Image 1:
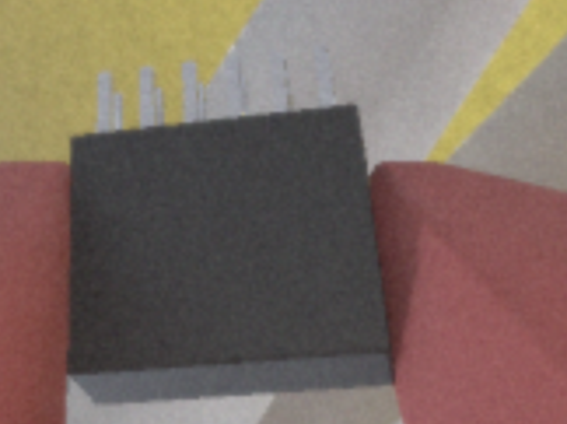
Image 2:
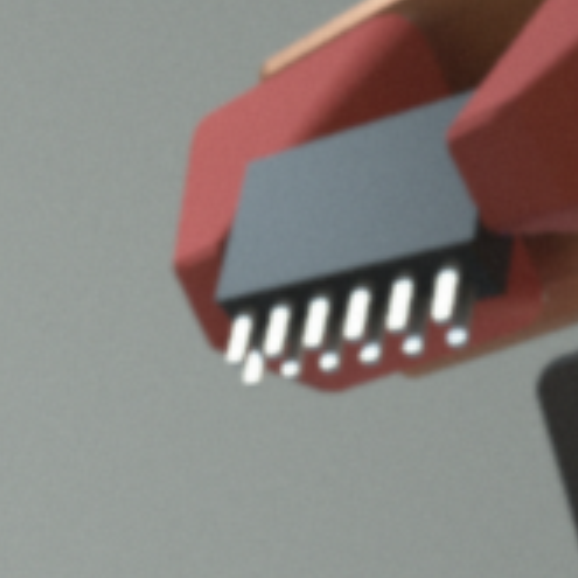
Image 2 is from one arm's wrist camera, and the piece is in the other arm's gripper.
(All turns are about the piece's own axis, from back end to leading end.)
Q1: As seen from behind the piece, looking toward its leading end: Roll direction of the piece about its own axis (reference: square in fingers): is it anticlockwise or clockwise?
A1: Anticlockwise
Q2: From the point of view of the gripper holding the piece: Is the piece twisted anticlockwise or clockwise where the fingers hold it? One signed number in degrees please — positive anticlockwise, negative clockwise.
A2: 14
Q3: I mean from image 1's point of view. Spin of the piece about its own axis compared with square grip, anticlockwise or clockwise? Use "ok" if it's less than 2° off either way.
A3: Anticlockwise
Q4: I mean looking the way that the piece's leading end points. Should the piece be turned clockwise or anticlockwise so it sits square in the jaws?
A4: Clockwise
